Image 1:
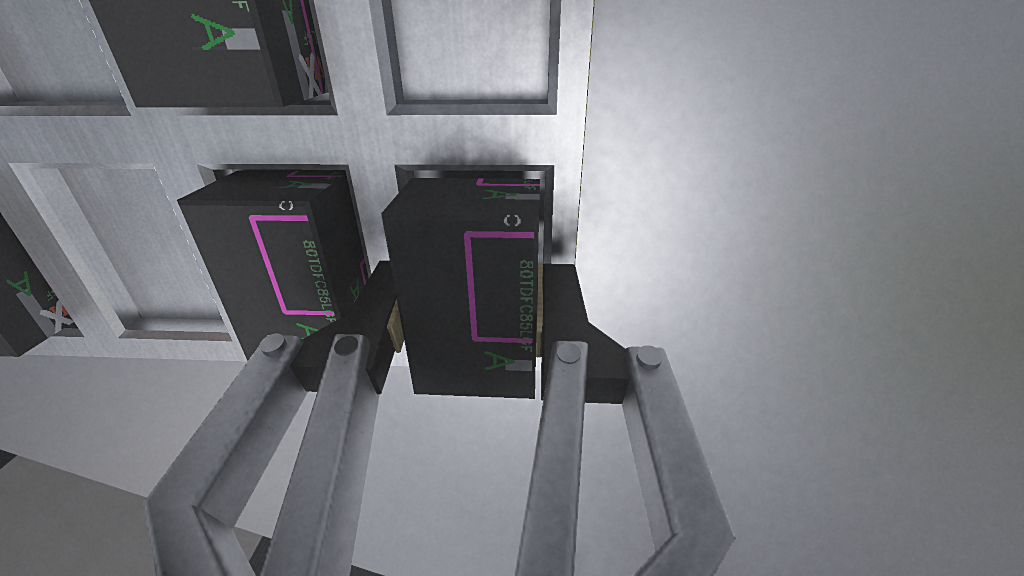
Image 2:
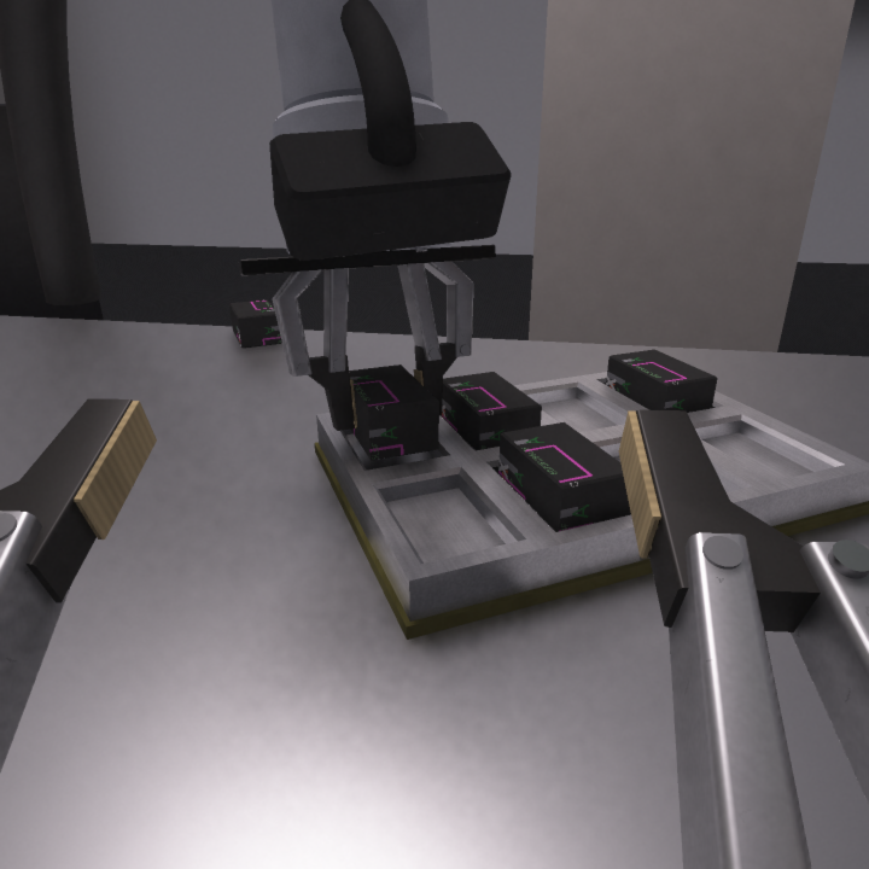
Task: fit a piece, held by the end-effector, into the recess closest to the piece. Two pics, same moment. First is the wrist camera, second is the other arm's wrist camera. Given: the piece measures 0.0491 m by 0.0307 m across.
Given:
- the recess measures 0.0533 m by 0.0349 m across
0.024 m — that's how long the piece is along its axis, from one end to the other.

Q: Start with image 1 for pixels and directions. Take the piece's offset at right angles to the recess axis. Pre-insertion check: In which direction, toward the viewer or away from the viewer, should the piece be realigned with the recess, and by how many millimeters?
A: Away from the viewer, 2 mm

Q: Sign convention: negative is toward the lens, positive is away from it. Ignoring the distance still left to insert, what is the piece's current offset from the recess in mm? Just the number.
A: -2

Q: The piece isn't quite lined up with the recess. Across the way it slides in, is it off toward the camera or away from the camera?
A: toward
